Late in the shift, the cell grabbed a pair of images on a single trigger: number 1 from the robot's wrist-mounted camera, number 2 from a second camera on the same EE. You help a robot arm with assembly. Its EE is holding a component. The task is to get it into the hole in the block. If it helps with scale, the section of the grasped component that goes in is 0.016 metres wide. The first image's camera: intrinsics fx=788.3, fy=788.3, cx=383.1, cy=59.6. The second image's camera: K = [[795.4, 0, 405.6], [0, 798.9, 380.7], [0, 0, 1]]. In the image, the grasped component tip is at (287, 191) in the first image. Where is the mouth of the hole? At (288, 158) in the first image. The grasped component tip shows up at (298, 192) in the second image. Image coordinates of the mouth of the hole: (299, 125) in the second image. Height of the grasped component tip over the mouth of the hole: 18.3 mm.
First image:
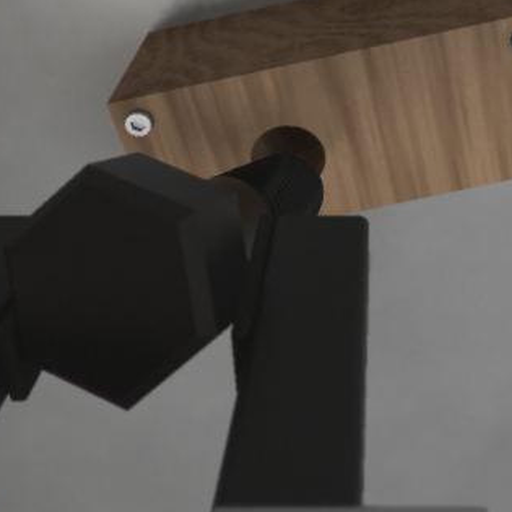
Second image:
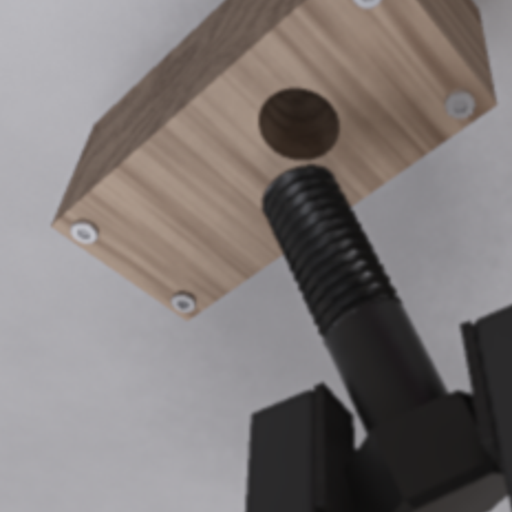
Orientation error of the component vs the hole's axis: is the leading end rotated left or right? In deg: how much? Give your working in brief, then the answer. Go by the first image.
Leading end at (287, 191)
50 mm back along its center line: (175, 250)
If it were straight, that would be at (269, 383)
The difference has a component of 105.8 px left
At about 7.26 px/mm, that's 105.8 / 7.26 = 14.6 mm
Its back end leans asin(14.6 / 50) = 17° that way, so its leading end points right
Answer: 17° right
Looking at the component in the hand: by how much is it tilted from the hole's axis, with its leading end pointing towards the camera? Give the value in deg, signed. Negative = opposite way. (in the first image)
-22
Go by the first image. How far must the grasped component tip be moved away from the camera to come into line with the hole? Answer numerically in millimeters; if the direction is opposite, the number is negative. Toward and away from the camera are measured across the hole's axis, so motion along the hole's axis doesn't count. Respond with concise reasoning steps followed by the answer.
The first image: leading end at (287, 191), hole at (288, 158)
The second image: leading end at (298, 192), hole at (299, 125)
Let g be the gap along the axis, d the offset away from the first image's camera, and s the offset to the right in the first image
s ≈ 0.4 mm
In the first image it looks 6.4 mm out along the axis: 0.5 g + 0.86 d = 6.4
In the second image it looks 12.2 mm out along the axis: 0.53 g - 0.73 d + 0.44 s = 12.2
Solving: g = 18.3 mm, d = -3.2 mm
Answer: 3.2
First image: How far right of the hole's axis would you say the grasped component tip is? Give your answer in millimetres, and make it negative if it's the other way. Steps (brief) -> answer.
Leading end at (287, 191), hole at (288, 158)
Gap along the axis ≈ 18.3 mm
Pushed straight in, it lands at (291, 146)
Its miss has a component of 1.9 px right
Scale that way ≈ 4.53 px/mm
Offset = 1.9 / 4.53 = 0.4 mm
Answer: 0.4
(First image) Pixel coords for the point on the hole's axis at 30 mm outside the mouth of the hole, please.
(280, 239)
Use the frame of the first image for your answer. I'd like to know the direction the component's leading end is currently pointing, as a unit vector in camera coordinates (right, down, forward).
[0.19, 0.00, 0.98]
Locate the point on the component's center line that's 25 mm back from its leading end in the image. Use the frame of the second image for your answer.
(348, 293)
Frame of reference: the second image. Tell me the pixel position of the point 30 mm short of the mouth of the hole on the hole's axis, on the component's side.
(288, 217)
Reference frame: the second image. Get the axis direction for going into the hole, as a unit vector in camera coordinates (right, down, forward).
[-0.02, -0.76, 0.65]
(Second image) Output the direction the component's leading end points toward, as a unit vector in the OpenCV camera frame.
[-0.41, -0.82, 0.40]
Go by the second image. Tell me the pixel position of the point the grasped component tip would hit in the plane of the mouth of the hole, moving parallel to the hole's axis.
(304, 139)
